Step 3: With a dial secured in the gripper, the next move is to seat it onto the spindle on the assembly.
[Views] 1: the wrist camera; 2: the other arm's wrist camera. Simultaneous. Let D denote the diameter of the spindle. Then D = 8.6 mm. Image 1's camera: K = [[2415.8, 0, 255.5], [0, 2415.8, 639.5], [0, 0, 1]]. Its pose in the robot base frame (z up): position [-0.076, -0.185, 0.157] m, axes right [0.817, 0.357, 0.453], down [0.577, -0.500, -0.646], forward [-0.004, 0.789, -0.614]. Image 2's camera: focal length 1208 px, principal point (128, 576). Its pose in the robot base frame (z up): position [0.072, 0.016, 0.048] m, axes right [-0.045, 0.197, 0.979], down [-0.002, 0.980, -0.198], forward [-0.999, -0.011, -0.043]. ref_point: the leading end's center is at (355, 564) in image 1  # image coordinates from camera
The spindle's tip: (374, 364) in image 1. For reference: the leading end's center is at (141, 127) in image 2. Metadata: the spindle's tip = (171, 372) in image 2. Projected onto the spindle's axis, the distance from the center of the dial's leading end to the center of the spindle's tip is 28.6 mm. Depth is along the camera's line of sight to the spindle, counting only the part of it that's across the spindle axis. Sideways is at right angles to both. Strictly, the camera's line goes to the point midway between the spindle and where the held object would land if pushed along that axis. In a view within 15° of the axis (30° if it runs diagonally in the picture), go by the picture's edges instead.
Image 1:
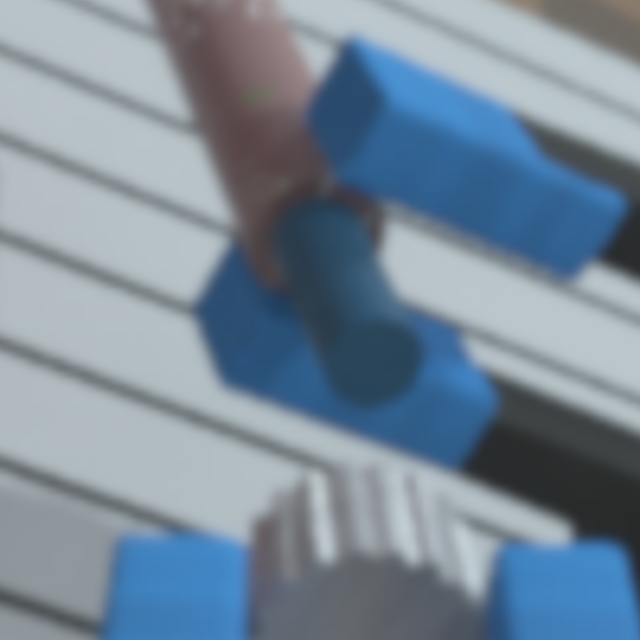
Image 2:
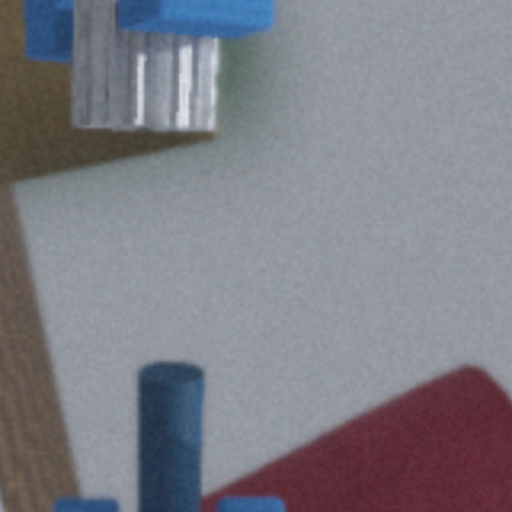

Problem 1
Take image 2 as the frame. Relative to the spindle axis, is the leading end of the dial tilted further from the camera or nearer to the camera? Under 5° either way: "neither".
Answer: Nearer
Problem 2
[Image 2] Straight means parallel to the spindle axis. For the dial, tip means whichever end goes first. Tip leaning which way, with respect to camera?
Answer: Toward the camera.
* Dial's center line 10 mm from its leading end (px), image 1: (365, 630)
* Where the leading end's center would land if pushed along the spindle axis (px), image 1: (280, 372)
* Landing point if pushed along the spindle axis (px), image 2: (140, 353)
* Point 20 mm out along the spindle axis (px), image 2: (174, 212)
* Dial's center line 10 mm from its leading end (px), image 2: (144, 37)
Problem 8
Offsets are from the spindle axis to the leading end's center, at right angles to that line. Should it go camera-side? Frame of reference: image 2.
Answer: Yes.
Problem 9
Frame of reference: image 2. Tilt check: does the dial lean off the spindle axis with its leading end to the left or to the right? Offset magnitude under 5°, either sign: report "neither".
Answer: neither
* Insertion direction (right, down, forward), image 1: [-0.19, -0.58, 0.79]
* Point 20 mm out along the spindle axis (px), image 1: (433, 492)
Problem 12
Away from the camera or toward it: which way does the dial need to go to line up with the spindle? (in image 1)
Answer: away
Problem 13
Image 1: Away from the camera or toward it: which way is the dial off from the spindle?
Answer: toward
